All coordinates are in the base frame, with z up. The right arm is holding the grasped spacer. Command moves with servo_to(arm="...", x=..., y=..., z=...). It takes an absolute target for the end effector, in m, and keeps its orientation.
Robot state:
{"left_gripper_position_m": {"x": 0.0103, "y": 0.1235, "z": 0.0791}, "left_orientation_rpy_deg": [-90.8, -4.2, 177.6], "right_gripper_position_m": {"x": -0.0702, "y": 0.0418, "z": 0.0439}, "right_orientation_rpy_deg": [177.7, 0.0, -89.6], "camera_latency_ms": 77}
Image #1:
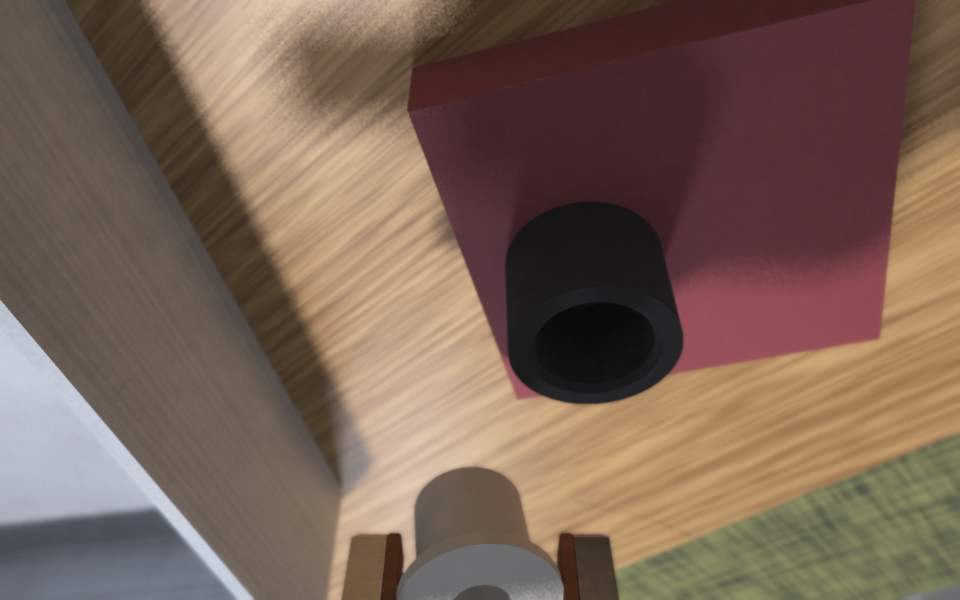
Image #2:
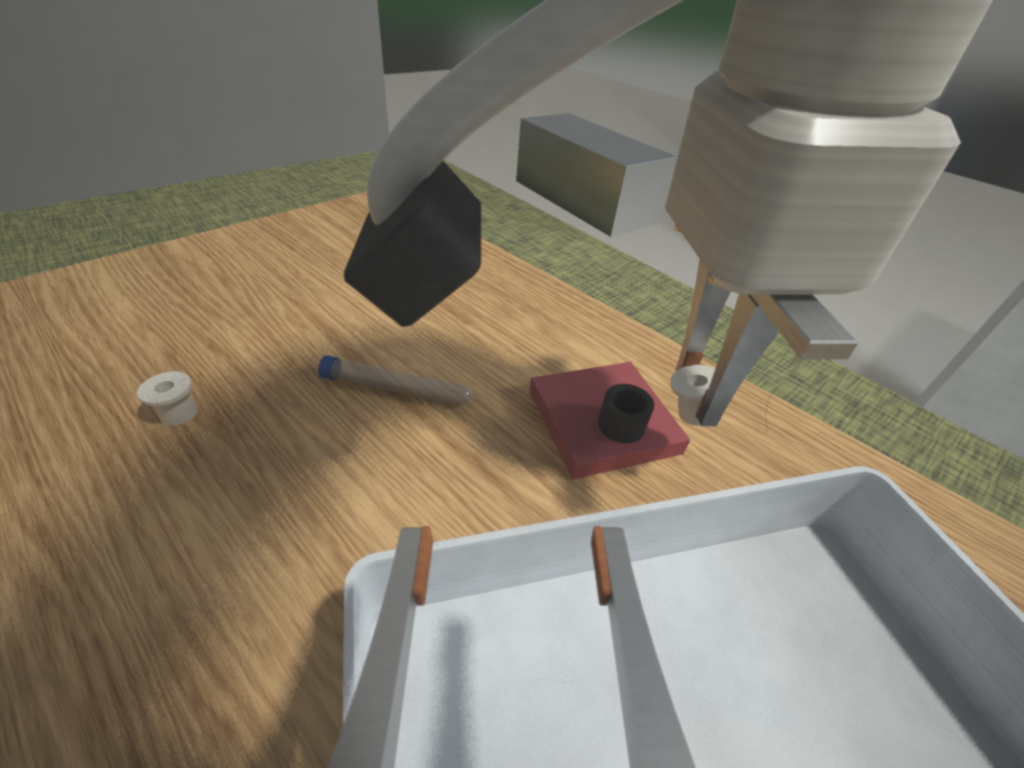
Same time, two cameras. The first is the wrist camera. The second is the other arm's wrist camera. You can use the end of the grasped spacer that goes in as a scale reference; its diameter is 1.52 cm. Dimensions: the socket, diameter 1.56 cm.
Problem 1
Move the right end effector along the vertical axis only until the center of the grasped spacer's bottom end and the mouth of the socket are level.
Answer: servo_to(arm="right", x=-0.0702, y=0.0418, z=0.0346)
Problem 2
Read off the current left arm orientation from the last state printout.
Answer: [-90.8, -4.2, 177.6]
